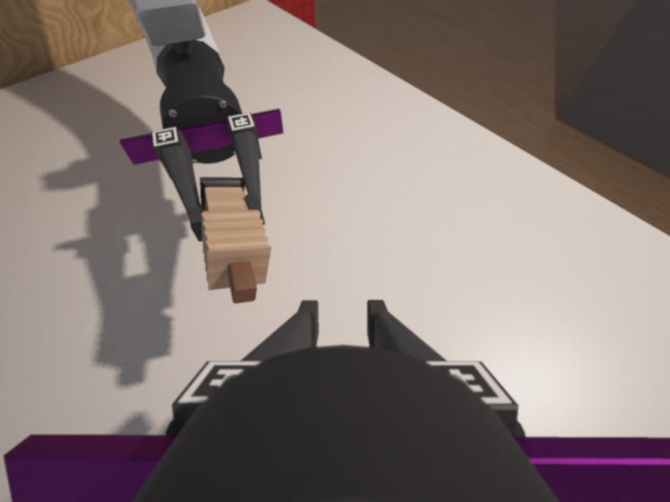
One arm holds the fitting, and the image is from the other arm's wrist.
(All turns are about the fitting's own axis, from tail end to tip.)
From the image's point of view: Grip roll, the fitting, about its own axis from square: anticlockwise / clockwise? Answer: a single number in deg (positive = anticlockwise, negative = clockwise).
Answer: -17
